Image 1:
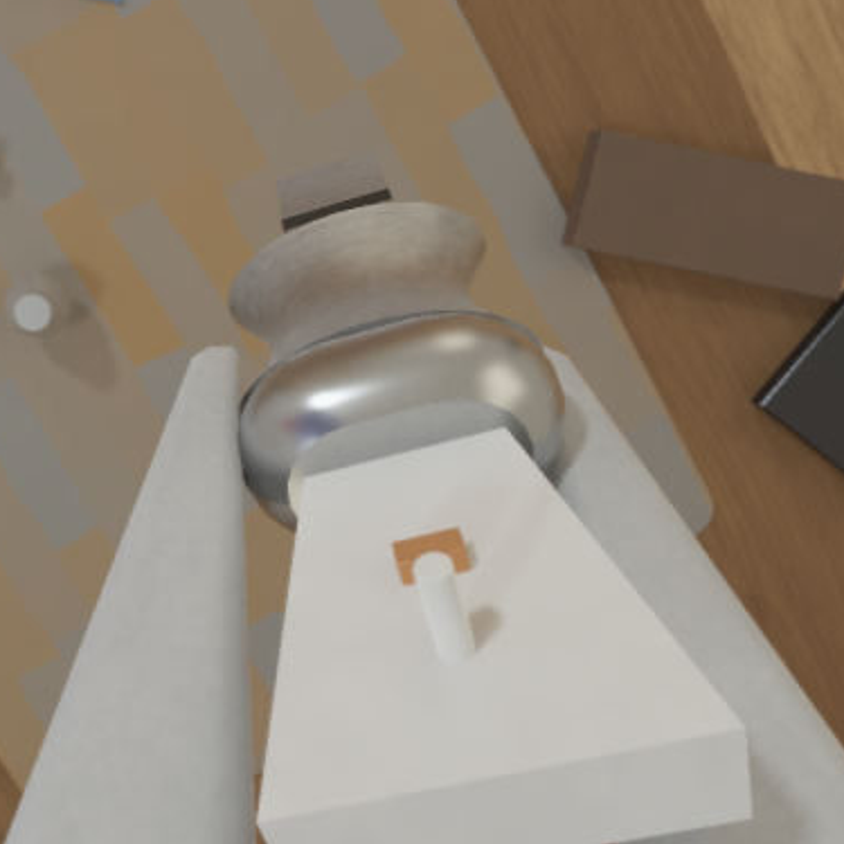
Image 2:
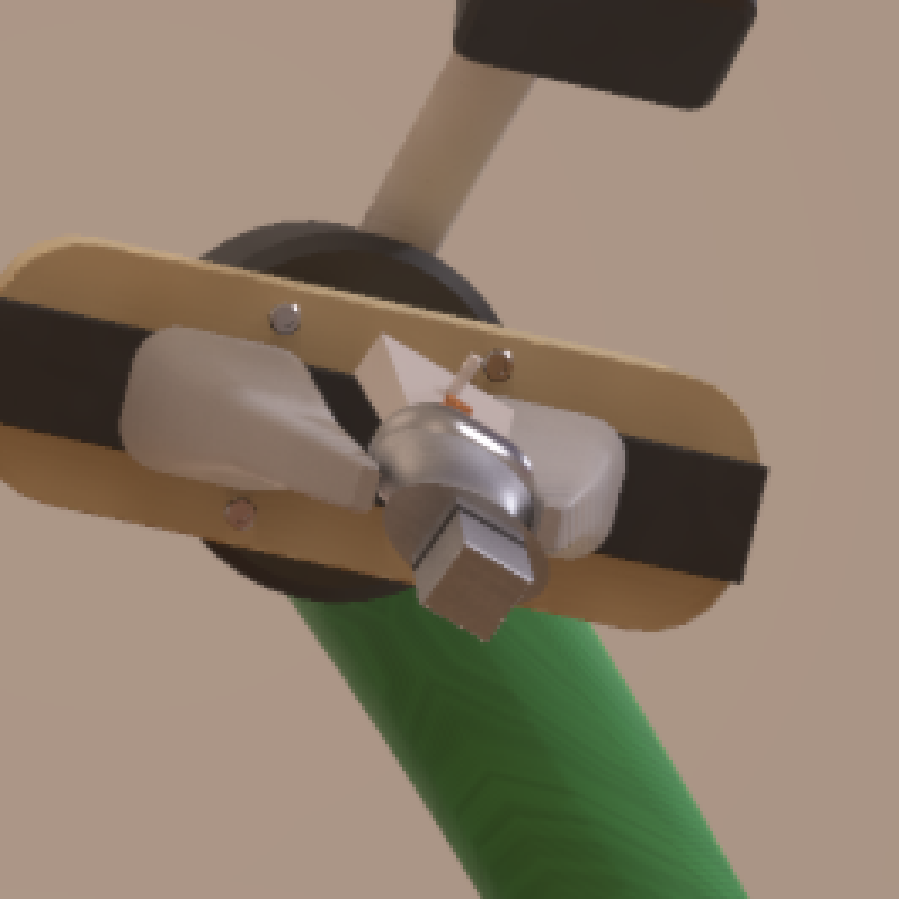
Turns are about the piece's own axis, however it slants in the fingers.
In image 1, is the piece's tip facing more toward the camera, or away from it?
Away
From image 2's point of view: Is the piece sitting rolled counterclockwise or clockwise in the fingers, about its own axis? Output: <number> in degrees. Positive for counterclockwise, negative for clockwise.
-19
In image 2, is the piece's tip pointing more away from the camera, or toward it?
Toward
